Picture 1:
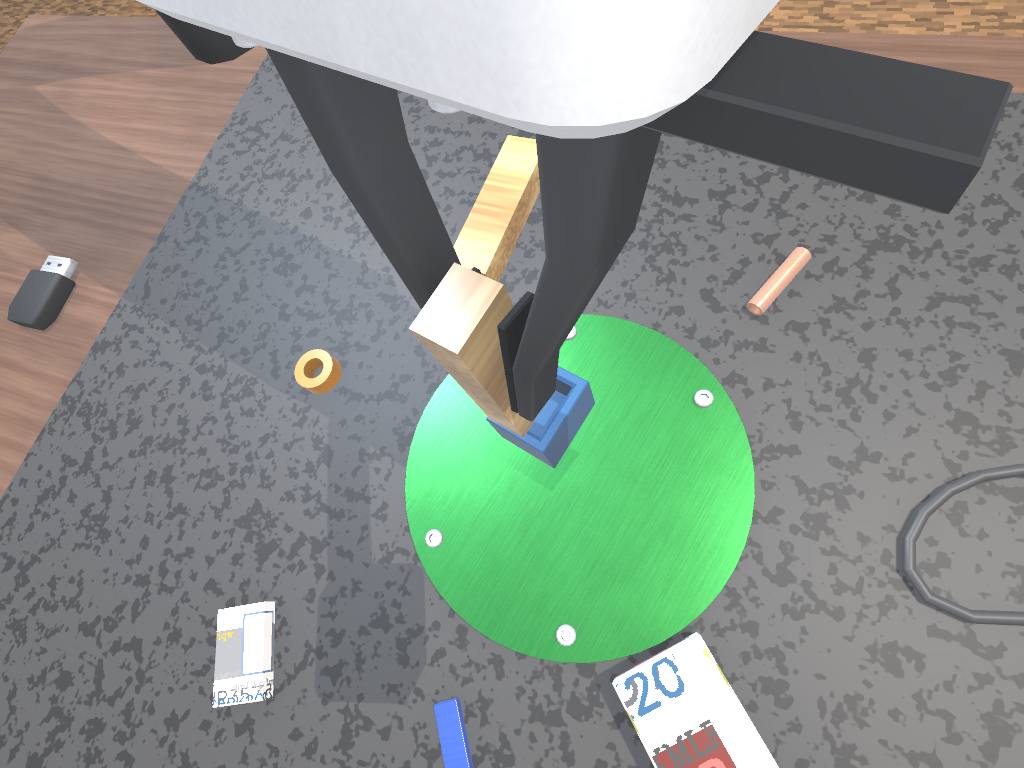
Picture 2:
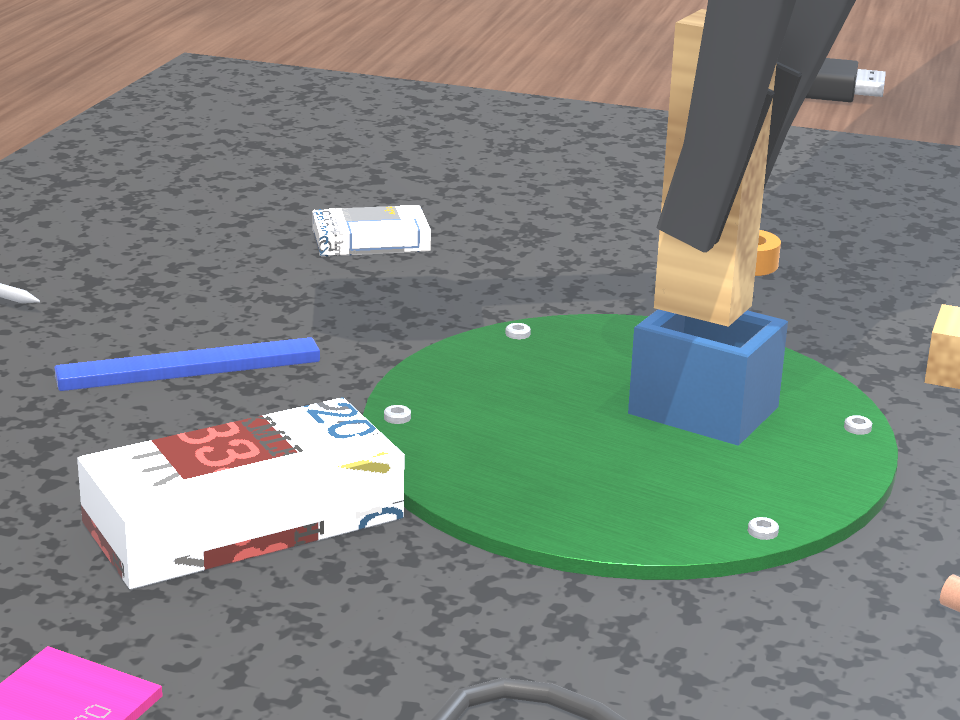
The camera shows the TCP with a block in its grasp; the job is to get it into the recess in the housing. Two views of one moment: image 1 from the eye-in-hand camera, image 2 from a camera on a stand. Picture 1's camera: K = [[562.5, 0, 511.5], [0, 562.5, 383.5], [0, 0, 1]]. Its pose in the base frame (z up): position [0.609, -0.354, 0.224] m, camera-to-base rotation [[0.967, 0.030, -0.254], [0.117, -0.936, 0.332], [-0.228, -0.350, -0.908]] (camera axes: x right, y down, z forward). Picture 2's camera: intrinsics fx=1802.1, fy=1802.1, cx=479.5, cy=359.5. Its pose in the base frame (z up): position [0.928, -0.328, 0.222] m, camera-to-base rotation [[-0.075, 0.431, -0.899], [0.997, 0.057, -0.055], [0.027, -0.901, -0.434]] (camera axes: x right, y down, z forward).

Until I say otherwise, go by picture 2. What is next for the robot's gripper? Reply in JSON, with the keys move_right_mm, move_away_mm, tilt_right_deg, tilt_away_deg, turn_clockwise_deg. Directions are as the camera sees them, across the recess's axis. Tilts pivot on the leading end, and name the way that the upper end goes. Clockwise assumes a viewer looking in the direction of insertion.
{"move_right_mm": 2.2, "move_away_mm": -4.2, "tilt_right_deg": 0, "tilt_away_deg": 0, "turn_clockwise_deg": 1}
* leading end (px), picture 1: [521, 403]
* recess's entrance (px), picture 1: [536, 400]
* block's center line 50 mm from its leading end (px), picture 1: [474, 333]
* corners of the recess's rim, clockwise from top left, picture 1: [533, 365], [572, 385], [539, 437], [501, 414]
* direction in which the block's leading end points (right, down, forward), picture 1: [0.23, 0.35, 0.91]
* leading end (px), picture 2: [702, 307]
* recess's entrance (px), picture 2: [711, 322]
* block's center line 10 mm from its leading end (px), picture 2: [706, 264]
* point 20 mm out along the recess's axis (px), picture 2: [719, 236]
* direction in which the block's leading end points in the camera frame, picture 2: [-0.03, 0.90, 0.43]
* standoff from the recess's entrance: 1.6 mm
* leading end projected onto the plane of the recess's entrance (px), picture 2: [702, 314]
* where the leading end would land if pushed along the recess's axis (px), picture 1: [522, 405]
